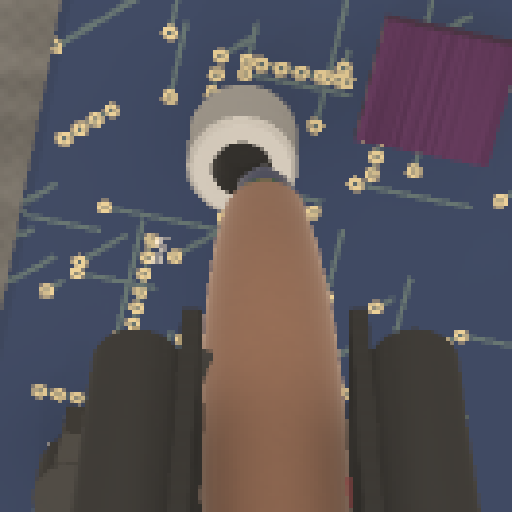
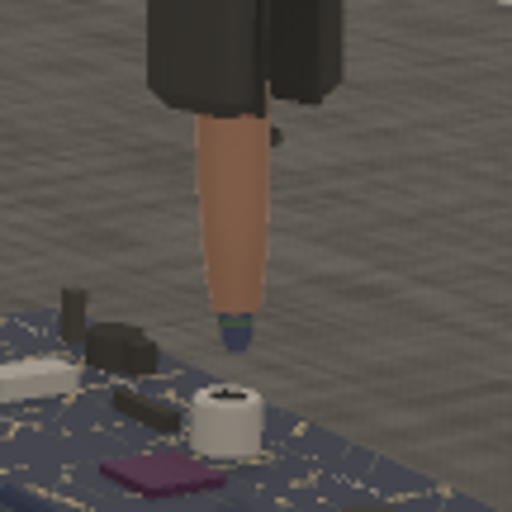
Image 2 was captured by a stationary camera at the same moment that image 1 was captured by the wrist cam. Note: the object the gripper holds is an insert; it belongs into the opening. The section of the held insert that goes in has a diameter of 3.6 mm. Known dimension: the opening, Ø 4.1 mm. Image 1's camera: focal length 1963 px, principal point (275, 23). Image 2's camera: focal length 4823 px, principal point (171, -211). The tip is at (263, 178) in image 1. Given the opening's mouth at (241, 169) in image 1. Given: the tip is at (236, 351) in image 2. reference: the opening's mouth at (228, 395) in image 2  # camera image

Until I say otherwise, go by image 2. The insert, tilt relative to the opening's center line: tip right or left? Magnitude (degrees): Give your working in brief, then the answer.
Tip at (236, 351)
20 mm back along its center line: (233, 165)
If it were straight, that would be at (247, 166)
The difference has a component of 14.3 px left
At about 9.58 px/mm, that's 14.3 / 9.58 = 1.5 mm
Its rear end leans asin(1.5 / 20) = 4° that way, so its tip points right
=> Right, 4°
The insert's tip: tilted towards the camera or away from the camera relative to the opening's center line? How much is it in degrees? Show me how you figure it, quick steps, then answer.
If it were straight, the insert would be seen about 73° from end-on
It's seen about 75° from end-on
Its rear end leans 75 - 73 = 2° away from the camera, so its tip points towards the camera
=> Towards, 2°
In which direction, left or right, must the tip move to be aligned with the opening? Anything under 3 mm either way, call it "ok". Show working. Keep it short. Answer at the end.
Tip at (236, 351), opening at (228, 395)
Gap along the axis ≈ 5.6 mm
Pushed straight in, it lands at (233, 403)
Its miss has a component of 6.0 px right
Scale that way ≈ 9.48 px/mm
Offset = 6.0 / 9.48 = 0.6 mm
=> ok
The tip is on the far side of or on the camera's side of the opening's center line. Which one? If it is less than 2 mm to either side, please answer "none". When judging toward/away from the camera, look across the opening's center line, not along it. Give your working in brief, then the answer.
Image 2: tip at (236, 351), opening at (228, 395)
Image 1: tip at (263, 178), opening at (241, 169)
Let g be the gap along the axis, d the offset away from image 2's camera, and s the offset to the right in image 2
s ≈ 0.6 mm
In image 2 it looks 4.7 mm out along the axis: 0.96 g + 0.29 d = 4.7
In image 1 it looks 1.4 mm across the axis (right is positive): -0.72 d - 0.69 s = 1.4
Solving: g = 5.7 mm, d = -2.5 mm
=> Camera's side
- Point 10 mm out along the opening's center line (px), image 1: (239, 239)
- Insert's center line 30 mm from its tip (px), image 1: (274, 479)
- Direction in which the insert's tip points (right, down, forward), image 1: [-0.03, -0.45, 0.89]
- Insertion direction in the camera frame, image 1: [0.00, -0.38, 0.93]
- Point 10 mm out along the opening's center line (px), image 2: (233, 304)
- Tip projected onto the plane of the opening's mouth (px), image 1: (263, 140)
